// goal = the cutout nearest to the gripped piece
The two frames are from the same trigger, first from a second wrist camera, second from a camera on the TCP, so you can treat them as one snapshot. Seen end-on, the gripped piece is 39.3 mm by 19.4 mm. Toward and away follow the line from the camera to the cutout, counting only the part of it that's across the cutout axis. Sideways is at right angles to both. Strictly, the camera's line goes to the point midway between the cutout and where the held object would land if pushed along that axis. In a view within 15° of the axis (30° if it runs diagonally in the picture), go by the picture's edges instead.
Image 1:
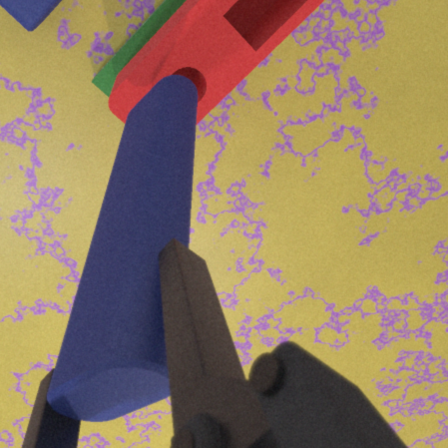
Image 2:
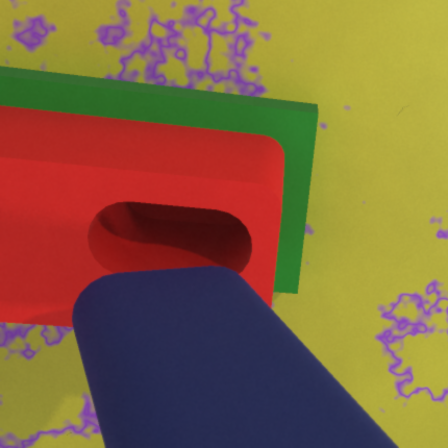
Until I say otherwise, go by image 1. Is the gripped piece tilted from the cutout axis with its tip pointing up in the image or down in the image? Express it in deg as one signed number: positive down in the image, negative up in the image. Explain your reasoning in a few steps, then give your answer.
Tip at (161, 107)
50 mm back along its center line: (147, 182)
If it were straight, that would be at (165, 147)
The difference has a component of 38.1 px down in the image
At about 2.61 px/mm, that's 38.1 / 2.61 = 14.6 mm
Its rear end leans asin(14.6 / 50) = 17° that way, so its tip points up in the image
=> -17

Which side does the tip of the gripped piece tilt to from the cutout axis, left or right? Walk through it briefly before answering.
Tip at (161, 107)
50 mm back along its center line: (147, 182)
If it were straight, that would be at (165, 147)
The difference has a component of 17.9 px left
At about 2.85 px/mm, that's 17.9 / 2.85 = 6.3 mm
Its rear end leans asin(6.3 / 50) = 7° that way, so its tip points right
=> Right

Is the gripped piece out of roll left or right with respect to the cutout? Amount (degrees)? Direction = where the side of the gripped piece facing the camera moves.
4° left

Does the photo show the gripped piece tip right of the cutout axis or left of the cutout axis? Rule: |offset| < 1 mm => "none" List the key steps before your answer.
Tip at (161, 107), cutout at (173, 100)
Gap along the axis ≈ 23.6 mm
Pushed straight in, it lands at (160, 94)
Its miss has a component of 12.9 px left
Scale that way ≈ 1.97 px/mm
Offset = 12.9 / 1.97 = 6.5 mm
=> Left

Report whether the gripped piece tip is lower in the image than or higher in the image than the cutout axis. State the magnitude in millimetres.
3.4 mm higher

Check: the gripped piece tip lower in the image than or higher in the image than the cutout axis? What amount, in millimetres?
3.4 mm higher
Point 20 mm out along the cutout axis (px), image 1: (175, 111)
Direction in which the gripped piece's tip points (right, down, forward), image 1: [0.07, -0.63, 0.78]
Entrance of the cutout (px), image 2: (171, 243)
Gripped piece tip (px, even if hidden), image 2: (164, 308)
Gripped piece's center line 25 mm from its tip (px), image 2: (186, 346)
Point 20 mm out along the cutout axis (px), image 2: (159, 273)
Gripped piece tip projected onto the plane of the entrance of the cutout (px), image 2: (178, 270)

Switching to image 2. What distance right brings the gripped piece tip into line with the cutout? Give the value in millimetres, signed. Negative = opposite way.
-3.9

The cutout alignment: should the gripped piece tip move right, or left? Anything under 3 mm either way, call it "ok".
Left
